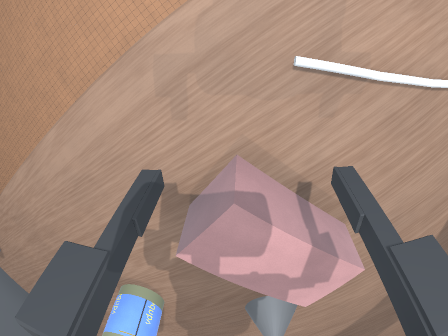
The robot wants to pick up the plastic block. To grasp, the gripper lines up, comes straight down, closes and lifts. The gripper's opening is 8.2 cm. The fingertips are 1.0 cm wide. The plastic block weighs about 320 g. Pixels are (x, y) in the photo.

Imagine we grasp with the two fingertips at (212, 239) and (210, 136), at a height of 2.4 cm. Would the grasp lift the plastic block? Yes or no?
No
